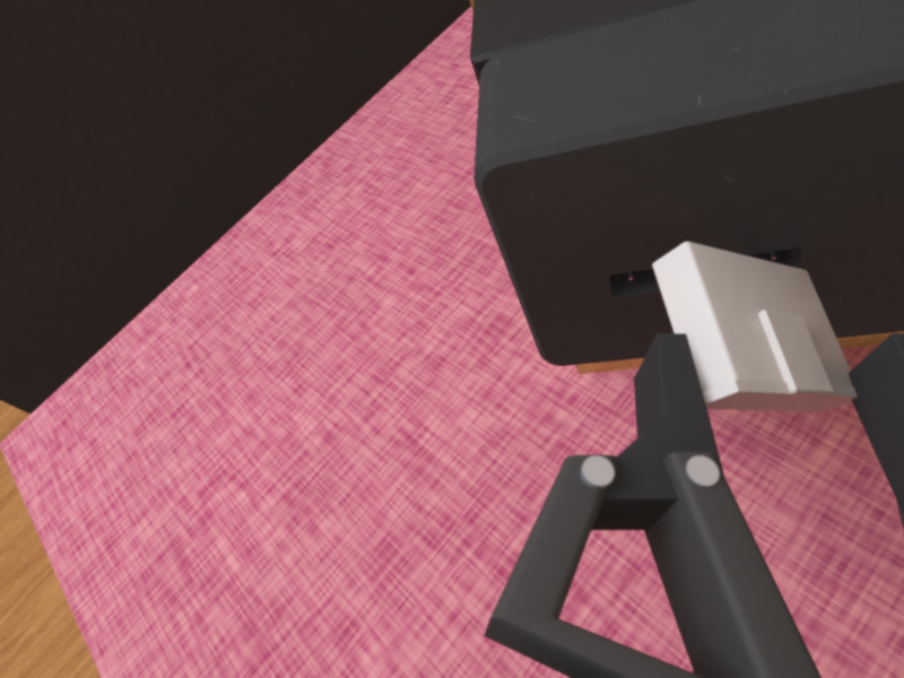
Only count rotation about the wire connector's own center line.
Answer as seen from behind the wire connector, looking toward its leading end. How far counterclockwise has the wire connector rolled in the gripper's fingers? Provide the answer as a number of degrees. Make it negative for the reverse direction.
-29
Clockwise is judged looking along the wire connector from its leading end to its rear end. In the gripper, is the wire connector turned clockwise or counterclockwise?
Counterclockwise
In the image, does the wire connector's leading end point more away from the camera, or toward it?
Away
